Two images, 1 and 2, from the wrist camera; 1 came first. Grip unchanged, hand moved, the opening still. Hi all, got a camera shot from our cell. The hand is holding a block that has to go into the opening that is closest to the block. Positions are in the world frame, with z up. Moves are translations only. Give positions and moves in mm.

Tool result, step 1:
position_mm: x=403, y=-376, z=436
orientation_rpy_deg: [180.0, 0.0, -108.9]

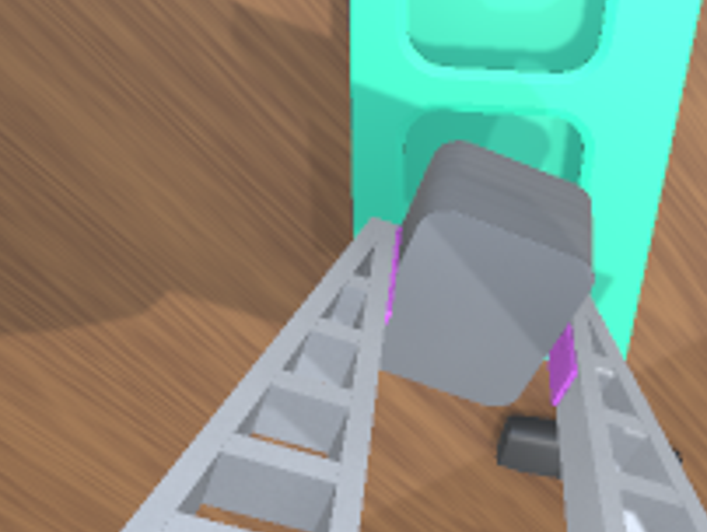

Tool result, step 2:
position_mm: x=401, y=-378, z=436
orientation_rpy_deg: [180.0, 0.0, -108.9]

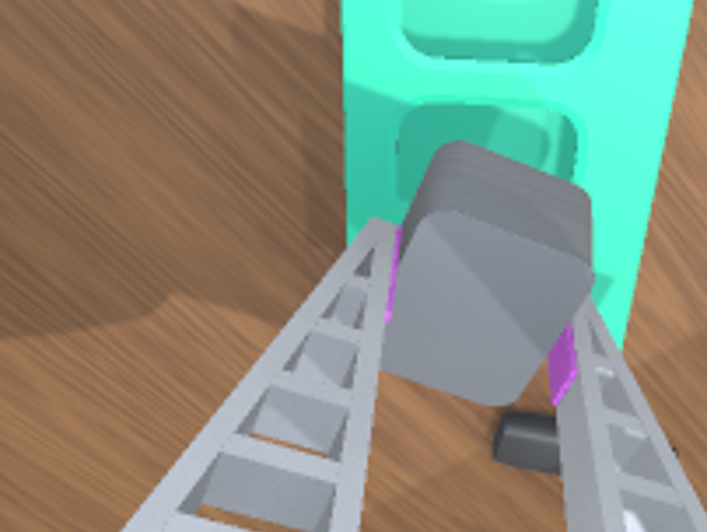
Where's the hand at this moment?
x=401, y=-378, z=436
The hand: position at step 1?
x=403, y=-376, z=436
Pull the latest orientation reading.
[180.0, 0.0, -108.9]
